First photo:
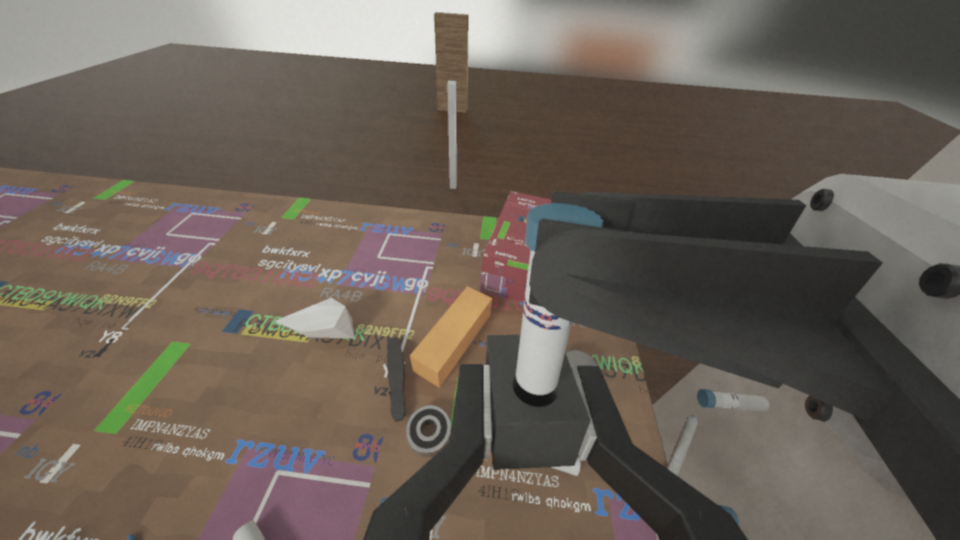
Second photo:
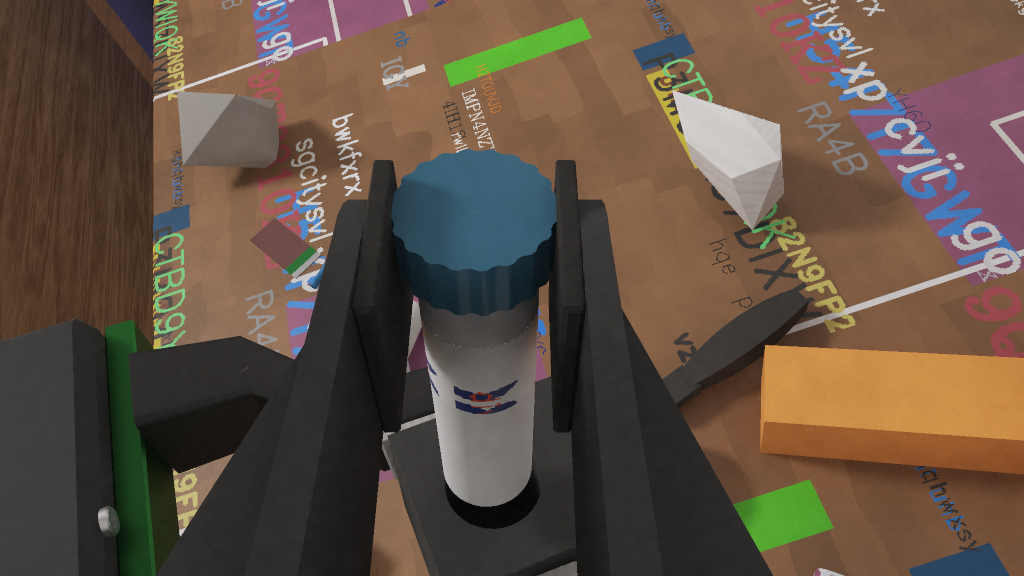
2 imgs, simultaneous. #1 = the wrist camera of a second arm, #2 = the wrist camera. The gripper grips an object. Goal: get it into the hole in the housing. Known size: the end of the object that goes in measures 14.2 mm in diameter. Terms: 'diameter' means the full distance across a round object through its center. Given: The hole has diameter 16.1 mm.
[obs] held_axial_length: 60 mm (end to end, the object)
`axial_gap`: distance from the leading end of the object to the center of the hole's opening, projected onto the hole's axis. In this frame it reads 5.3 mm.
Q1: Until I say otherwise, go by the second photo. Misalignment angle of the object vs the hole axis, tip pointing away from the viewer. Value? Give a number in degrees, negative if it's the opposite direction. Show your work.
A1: Tip at (487, 467)
50 mm back along its center line: (477, 267)
If it were straight, that would be at (477, 267)
The difference has a component of 0.2 px away from the viewer
At about 6.76 px/mm, that's 0.2 / 6.76 = 0.0 mm
Its back end leans asin(0.0 / 50) = 0° that way
Final answer: 0

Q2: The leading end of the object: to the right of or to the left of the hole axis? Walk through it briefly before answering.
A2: Tip at (487, 467), hole at (493, 482)
Gap along the axis ≈ 5.3 mm
Pushed straight in, it lands at (488, 482)
Its miss has a component of 4.7 px to the left
Scale that way ≈ 6.02 px/mm
Offset = 4.7 / 6.02 = 0.8 mm
Final answer: Left

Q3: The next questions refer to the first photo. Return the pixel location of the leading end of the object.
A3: (536, 378)

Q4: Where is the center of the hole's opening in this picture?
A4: (535, 386)

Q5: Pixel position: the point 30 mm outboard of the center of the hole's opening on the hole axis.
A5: (546, 323)

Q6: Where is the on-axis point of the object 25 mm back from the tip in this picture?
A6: (545, 324)

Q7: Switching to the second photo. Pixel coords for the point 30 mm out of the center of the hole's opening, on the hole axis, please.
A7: (489, 386)

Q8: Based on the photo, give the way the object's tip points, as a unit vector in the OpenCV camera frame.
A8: [0.00, 0.63, 0.78]

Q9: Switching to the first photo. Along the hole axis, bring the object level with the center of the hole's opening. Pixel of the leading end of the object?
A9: (534, 388)

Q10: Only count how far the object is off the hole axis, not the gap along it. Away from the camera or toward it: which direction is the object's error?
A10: Toward the camera.
